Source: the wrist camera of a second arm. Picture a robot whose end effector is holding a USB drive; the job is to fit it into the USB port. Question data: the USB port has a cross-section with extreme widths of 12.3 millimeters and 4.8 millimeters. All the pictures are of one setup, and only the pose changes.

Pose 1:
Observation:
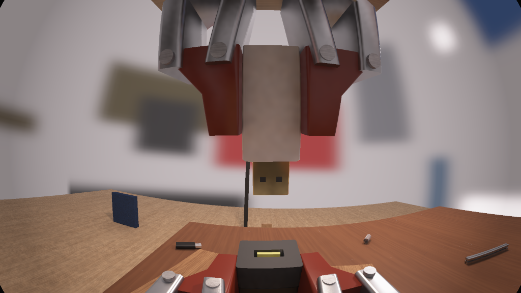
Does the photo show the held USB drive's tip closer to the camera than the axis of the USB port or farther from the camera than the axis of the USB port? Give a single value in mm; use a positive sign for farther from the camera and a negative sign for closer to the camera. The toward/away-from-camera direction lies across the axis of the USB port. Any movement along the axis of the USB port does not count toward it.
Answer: 0.0
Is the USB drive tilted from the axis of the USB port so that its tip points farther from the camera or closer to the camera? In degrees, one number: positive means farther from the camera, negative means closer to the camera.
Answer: 0
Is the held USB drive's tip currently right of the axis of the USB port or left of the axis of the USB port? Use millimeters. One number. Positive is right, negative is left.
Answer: 0.0
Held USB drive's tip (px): (270, 192)
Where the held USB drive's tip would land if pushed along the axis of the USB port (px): (268, 253)

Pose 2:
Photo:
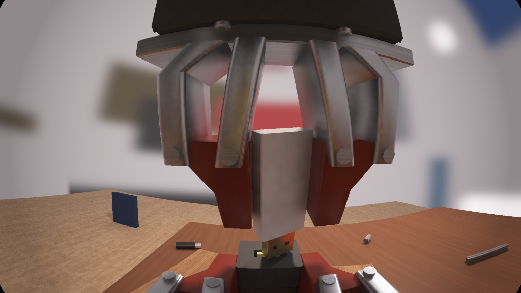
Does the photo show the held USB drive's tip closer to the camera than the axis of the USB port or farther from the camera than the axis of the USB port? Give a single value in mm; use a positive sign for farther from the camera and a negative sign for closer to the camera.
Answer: -0.1
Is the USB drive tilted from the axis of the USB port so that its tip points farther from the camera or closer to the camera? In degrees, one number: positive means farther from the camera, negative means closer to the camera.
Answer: +5
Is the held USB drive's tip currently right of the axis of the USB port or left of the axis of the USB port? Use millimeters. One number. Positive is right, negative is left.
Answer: +3.4
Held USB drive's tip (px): (277, 251)
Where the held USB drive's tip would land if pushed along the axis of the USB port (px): (277, 253)

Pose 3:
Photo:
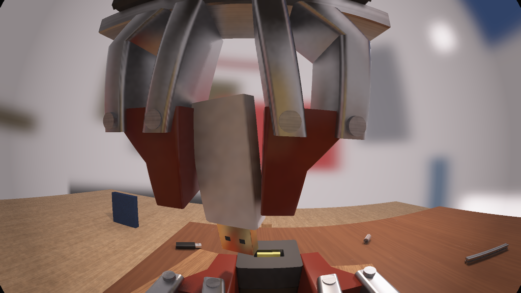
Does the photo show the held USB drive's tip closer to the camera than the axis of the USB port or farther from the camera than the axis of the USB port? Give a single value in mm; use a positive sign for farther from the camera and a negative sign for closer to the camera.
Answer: -8.4
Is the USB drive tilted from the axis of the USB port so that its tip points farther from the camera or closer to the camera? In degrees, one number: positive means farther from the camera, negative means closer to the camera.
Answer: 0
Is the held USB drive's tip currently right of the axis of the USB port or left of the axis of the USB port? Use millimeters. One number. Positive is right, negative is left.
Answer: -10.7
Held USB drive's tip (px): (240, 248)
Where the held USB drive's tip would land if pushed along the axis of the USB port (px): (241, 267)
